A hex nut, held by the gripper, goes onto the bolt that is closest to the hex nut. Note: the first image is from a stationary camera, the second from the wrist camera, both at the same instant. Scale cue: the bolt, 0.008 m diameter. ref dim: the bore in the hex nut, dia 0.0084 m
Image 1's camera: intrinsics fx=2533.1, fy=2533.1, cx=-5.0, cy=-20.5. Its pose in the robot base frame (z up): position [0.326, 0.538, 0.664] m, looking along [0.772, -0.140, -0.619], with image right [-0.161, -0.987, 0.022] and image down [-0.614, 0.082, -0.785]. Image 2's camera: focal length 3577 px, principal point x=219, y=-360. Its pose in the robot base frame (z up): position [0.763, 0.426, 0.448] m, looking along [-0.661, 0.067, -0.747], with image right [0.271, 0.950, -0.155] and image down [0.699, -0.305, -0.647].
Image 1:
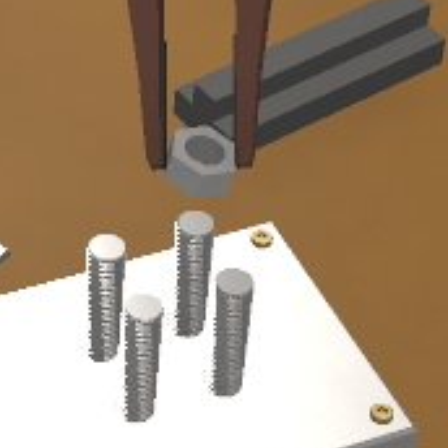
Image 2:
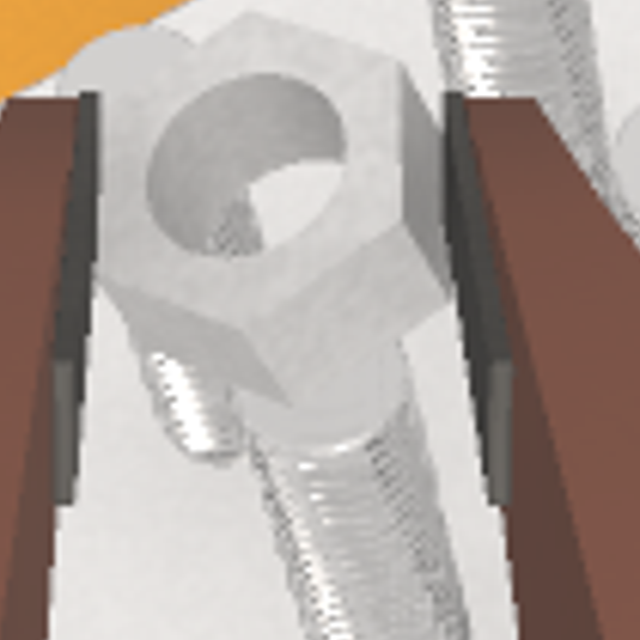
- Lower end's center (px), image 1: x=196, y=174
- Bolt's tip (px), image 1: x=195, y=222
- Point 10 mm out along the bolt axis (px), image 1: x=199, y=186
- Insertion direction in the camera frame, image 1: [-0.02, 0.78, 0.62]
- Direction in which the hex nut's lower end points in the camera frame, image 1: [-0.21, 0.75, 0.63]
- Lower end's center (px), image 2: x=300, y=250
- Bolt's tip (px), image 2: x=318, y=373
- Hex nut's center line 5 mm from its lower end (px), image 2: x=260, y=187
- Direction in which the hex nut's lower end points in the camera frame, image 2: [0.34, 0.62, 0.71]
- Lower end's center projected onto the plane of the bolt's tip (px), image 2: x=338, y=394
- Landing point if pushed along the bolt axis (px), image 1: x=192, y=218
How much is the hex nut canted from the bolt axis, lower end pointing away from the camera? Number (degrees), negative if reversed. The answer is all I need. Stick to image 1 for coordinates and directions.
0
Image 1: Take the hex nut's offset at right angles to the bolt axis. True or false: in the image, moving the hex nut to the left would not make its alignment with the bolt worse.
False
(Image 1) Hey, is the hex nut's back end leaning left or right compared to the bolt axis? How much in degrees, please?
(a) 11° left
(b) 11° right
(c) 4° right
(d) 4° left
b
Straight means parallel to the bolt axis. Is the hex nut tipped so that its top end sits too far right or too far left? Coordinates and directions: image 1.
right
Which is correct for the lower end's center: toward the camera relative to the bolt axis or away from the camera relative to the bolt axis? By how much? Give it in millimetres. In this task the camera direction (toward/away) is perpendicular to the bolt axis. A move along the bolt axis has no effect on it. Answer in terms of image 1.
1.1 mm away
